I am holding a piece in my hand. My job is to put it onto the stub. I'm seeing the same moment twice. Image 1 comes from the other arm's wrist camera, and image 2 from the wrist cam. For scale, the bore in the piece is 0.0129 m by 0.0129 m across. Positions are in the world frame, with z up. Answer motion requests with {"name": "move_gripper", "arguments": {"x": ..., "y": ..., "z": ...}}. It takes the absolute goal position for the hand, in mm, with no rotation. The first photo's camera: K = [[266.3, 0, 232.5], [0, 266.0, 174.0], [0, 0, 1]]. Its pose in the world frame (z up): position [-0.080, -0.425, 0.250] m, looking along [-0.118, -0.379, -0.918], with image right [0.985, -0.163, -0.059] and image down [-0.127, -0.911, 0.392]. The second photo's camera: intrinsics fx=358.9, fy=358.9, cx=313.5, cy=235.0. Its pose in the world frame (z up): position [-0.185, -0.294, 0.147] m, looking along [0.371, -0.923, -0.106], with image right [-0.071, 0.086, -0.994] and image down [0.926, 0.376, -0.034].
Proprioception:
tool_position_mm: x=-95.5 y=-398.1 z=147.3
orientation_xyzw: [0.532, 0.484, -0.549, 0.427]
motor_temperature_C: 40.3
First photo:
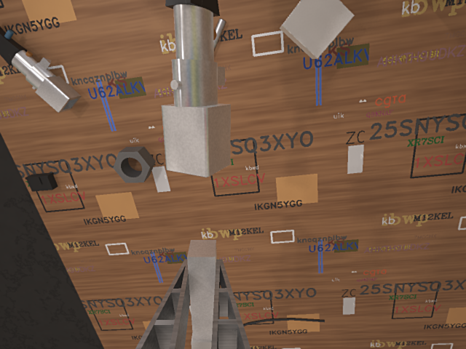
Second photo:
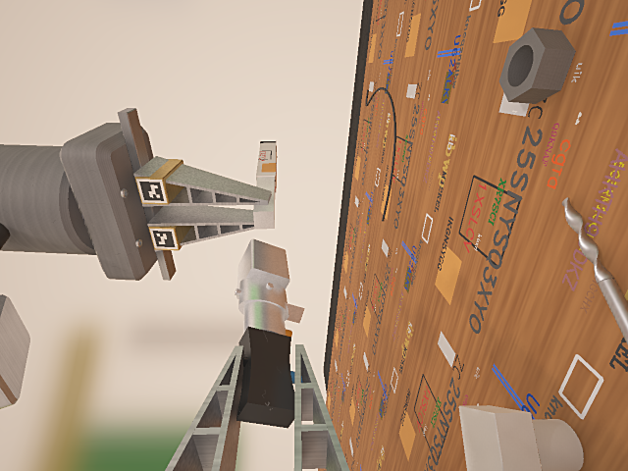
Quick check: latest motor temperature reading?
40.3 C

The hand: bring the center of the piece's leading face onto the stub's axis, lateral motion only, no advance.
{"name": "move_gripper", "arguments": {"x": -95.7, "y": -398.1, "z": 147.6}}

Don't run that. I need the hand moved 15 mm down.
{"name": "move_gripper", "arguments": {"x": -95.5, "y": -398.1, "z": 132.3}}
